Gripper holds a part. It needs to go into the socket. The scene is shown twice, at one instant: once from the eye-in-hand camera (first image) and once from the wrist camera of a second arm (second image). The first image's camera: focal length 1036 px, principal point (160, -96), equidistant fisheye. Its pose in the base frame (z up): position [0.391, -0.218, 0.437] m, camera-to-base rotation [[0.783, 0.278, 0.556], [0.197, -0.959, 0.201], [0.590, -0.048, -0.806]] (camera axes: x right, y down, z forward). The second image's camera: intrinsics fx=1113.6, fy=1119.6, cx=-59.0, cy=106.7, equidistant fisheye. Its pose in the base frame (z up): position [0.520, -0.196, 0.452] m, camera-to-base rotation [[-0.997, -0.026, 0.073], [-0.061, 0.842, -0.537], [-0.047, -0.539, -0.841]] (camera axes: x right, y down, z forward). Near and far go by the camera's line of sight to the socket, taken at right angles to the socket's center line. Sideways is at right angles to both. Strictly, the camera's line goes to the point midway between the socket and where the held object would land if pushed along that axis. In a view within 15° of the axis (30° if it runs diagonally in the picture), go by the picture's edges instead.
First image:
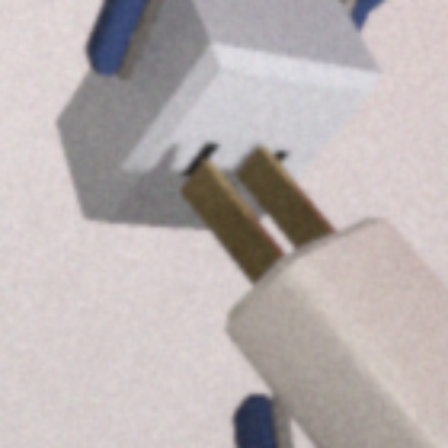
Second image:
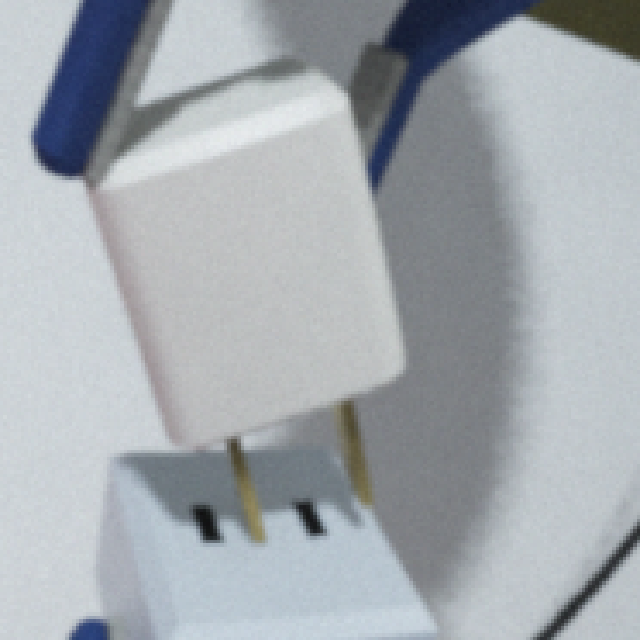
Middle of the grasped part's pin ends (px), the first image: (221, 165)
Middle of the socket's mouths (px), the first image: (236, 163)
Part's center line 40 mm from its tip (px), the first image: (405, 390)
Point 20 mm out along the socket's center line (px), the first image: (285, 277)
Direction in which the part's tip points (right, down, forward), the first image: [-0.57, -0.65, 0.51]
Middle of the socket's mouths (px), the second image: (259, 521)
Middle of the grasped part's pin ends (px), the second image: (309, 510)
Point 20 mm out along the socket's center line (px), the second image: (287, 370)
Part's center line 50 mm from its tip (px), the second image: (202, 110)
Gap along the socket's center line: 2.7 mm
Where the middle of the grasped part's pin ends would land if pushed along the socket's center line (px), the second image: (304, 529)
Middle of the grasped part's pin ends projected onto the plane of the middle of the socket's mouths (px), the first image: (215, 151)
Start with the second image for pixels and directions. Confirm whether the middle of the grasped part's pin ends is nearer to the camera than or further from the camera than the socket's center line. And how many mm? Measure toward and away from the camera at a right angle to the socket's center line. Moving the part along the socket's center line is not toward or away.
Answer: 0.0 mm
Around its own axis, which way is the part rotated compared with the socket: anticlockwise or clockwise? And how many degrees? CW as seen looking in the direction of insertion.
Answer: Clockwise, 3.1°
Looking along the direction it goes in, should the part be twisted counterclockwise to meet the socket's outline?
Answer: Yes.
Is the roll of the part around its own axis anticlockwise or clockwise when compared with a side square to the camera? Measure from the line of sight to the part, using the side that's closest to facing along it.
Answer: Anticlockwise
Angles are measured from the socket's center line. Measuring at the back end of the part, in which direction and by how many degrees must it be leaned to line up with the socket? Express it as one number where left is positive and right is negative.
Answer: -19.9°
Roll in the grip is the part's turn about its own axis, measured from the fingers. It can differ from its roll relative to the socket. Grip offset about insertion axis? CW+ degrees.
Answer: +33.3°
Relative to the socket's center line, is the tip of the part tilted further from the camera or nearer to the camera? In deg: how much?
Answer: Further, 8.9°
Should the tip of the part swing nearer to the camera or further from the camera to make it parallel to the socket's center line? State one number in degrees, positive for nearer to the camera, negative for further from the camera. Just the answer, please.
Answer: 8.9
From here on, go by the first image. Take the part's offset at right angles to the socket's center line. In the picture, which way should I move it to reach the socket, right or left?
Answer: right
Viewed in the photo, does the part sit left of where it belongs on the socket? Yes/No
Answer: Yes
